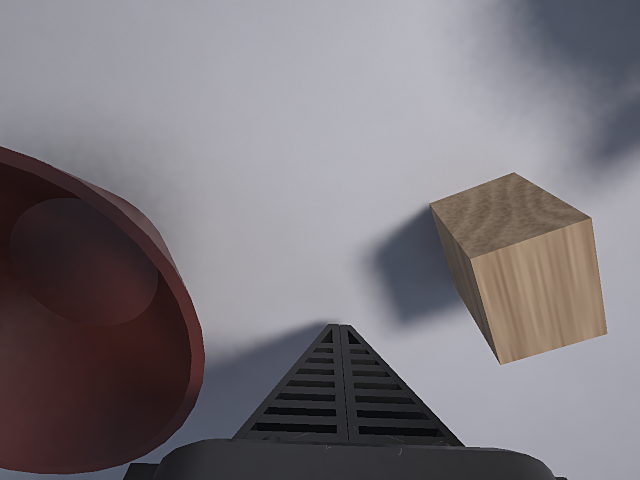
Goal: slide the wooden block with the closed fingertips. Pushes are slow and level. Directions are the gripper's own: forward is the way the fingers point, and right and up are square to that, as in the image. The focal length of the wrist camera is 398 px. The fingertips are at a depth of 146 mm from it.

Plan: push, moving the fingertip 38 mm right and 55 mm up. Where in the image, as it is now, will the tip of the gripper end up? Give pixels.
[472, 191]

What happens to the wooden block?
It slides, and turns clockwise by about 30° (seen from above).
